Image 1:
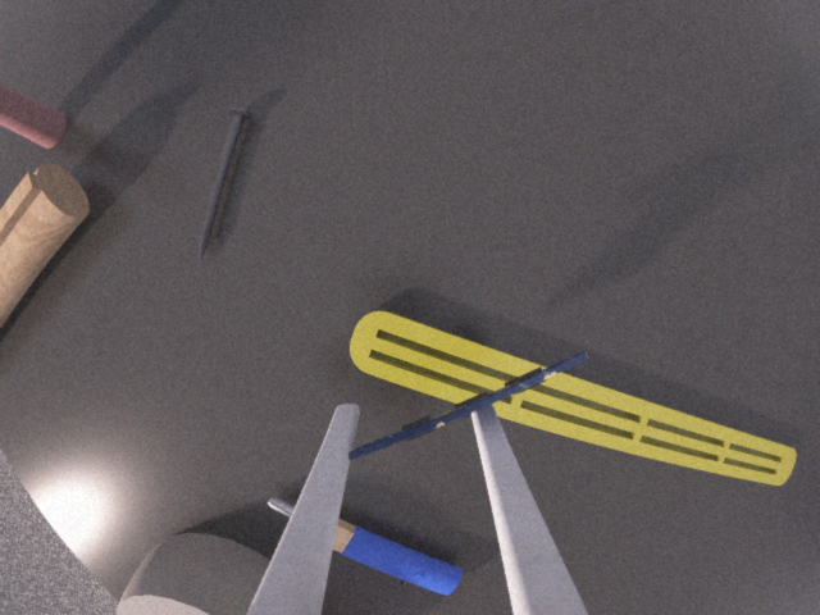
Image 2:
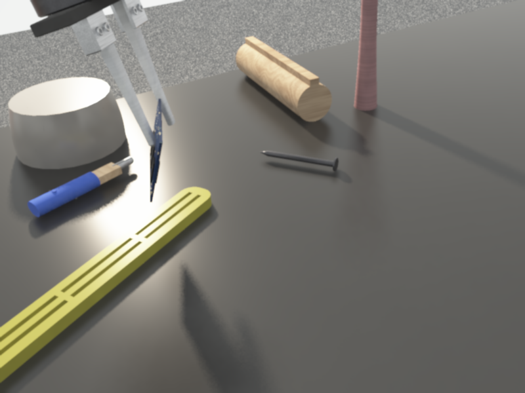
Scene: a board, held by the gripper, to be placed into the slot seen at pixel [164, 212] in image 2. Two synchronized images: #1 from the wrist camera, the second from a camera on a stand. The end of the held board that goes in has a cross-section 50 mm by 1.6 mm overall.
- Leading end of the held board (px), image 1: (454, 411)
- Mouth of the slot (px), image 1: (442, 378)
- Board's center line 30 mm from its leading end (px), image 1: (468, 408)
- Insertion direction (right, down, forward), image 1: [-0.03, -0.01, 1.00]
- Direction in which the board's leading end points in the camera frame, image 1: [0.00, 0.29, 0.96]
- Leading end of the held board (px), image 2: (150, 177)
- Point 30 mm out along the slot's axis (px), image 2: (156, 169)
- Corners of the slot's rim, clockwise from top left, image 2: (134, 234), (189, 191), (192, 192), (137, 235)
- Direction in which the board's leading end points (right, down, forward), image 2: [-0.24, 0.80, 0.55]
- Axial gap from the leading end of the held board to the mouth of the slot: 24.8 mm
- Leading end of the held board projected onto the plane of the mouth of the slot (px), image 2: (157, 212)
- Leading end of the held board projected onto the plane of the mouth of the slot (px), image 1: (444, 391)
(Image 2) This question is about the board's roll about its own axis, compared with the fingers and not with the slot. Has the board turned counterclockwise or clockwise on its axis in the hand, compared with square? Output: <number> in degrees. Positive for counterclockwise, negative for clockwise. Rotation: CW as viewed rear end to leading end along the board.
22.0
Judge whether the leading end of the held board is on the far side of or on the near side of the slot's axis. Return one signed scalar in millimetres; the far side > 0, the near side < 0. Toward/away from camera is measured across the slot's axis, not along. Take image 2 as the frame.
1.4
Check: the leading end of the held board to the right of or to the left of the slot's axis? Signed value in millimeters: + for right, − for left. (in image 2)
-4.2
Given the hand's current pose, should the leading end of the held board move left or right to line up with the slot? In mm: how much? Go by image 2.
Right, 4.2 mm
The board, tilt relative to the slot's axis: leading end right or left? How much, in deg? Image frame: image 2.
Left, 16.5°
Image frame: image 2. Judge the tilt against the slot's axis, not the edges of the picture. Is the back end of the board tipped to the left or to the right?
right
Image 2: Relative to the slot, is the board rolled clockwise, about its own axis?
No
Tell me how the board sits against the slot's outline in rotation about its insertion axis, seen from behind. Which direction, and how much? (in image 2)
Counterclockwise, 41.3 degrees
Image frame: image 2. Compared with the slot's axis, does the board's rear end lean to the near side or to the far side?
Near side
